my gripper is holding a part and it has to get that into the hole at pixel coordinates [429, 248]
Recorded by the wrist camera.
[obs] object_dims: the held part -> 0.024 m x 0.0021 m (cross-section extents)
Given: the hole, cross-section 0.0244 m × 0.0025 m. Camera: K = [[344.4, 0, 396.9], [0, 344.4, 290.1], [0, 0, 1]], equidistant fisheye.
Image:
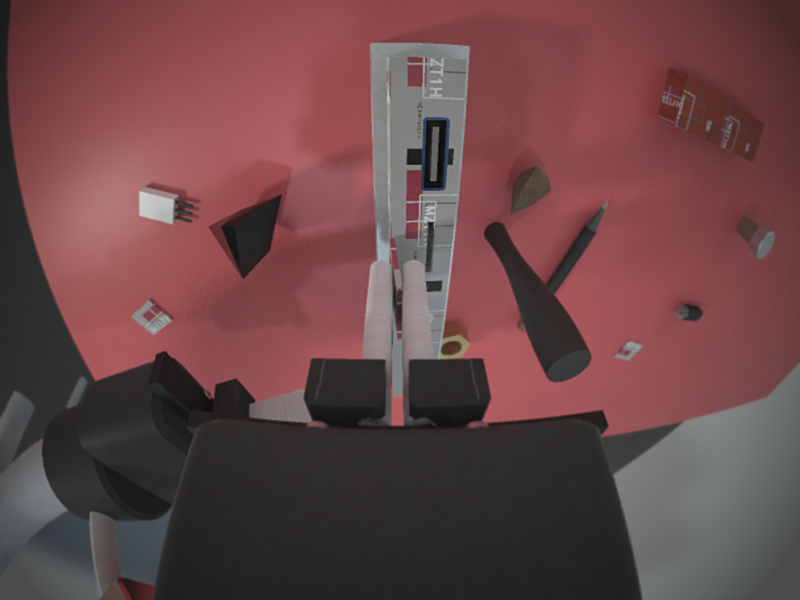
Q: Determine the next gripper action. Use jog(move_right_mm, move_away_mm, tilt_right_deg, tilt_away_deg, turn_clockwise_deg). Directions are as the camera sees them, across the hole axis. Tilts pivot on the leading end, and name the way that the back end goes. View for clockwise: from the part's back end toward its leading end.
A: jog(16.4, -2.7, 0, 0, 0)
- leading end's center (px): [392, 262]
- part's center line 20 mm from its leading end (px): [396, 293]
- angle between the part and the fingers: 5.2 degrees
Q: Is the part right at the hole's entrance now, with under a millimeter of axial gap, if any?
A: yes
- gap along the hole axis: 0.2 mm
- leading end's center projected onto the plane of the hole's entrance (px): [392, 262]
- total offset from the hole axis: 16.6 mm
